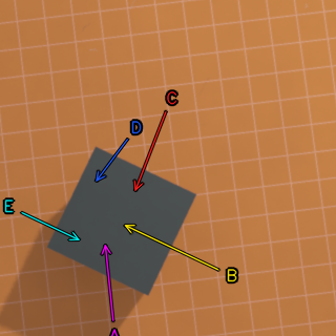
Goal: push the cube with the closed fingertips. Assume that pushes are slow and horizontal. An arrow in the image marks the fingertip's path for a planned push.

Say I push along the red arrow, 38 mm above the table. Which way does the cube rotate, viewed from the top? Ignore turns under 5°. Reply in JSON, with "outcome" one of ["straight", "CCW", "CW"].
{"outcome": "straight"}
